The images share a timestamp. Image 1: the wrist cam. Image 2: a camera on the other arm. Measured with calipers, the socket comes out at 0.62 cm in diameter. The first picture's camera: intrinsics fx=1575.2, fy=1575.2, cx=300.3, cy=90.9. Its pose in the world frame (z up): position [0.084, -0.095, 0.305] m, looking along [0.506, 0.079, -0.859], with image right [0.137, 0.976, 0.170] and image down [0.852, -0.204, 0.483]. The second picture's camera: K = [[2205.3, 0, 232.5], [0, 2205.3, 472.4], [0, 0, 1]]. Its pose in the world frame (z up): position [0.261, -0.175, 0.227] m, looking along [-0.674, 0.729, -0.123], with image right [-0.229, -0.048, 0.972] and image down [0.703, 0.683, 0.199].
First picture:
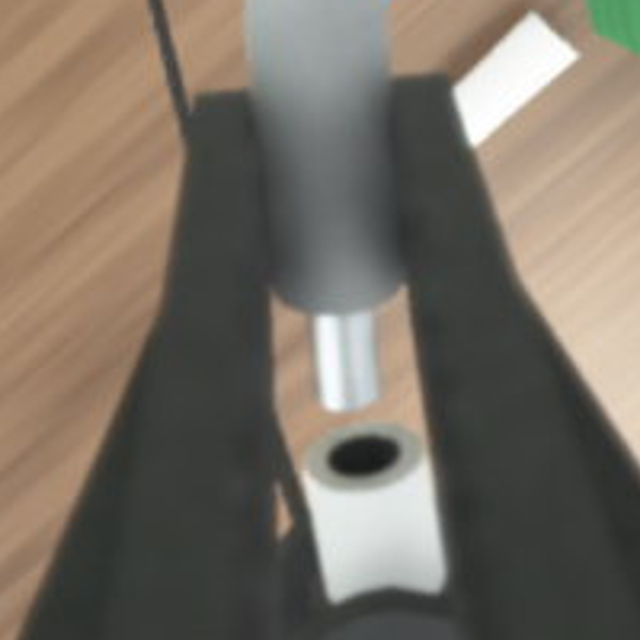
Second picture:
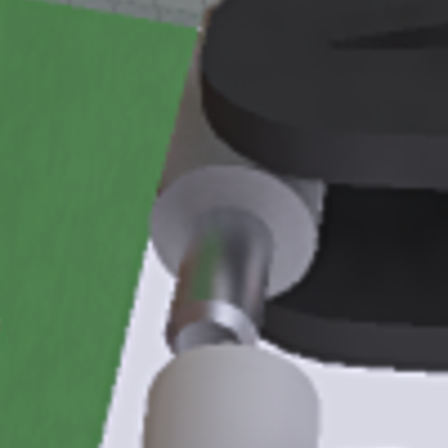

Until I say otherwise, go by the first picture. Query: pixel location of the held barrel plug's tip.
(347, 398)
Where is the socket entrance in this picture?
(363, 456)
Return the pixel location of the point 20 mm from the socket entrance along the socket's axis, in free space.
(324, 235)
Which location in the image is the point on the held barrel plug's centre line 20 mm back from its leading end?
(329, 178)
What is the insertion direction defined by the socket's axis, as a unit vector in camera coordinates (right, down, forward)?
[0.16, 0.92, 0.35]
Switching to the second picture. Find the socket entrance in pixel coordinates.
(233, 407)
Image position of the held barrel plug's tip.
(208, 346)
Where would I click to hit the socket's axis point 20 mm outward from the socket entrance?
(251, 183)
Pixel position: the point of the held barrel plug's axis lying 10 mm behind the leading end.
(230, 244)
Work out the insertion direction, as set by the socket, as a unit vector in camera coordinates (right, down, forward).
[-0.06, 0.73, -0.68]
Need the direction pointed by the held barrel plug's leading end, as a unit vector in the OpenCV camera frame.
[-0.12, 0.67, -0.73]
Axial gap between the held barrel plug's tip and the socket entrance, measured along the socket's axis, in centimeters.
0.5 cm
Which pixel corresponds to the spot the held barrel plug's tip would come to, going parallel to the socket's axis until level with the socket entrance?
(203, 400)
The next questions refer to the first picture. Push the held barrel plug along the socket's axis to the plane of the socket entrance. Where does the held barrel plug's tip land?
(356, 445)
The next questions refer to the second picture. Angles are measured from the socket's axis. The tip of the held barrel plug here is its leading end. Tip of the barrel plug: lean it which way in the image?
Right
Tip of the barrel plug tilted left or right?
Left
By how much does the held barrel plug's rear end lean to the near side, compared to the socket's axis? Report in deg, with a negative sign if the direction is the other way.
-4.1
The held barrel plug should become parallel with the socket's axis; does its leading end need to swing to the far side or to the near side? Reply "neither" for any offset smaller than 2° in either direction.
far side
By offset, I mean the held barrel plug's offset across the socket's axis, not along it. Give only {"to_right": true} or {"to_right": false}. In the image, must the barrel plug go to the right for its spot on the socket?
{"to_right": true}
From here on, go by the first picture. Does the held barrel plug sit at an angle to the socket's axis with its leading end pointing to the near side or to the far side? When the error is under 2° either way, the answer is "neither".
far side
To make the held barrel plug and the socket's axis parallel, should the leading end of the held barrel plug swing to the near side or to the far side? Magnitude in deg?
3.6° to the near side
